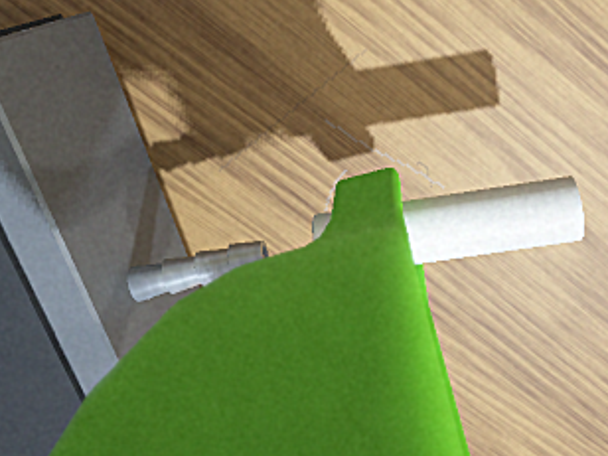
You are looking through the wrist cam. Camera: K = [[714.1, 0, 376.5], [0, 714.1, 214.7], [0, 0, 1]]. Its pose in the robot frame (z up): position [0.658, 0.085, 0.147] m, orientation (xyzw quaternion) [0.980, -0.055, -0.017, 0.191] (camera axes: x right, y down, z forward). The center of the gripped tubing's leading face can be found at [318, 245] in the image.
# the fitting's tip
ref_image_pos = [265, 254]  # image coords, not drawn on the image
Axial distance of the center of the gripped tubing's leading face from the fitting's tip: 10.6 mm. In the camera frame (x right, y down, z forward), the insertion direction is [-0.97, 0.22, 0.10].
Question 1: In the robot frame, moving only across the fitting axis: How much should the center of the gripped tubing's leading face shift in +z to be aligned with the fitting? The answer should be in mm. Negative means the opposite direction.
-4.4
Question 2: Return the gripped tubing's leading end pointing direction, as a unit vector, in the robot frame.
[-1.00, -0.05, 0.00]
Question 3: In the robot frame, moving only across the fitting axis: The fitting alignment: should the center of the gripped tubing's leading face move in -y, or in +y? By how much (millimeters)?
1.1 mm -y
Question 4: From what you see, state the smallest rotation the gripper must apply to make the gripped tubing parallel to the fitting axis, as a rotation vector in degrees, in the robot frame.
[0, 0, 5]
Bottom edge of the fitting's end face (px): [268, 268]
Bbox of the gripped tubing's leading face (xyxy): [311, 214, 325, 277]
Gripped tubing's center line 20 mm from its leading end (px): [434, 228]
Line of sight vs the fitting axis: 75 degrees
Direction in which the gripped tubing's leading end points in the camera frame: [-0.99, 0.15, 0.07]
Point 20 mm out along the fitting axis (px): [373, 229]
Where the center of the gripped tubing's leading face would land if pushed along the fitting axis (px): [259, 259]
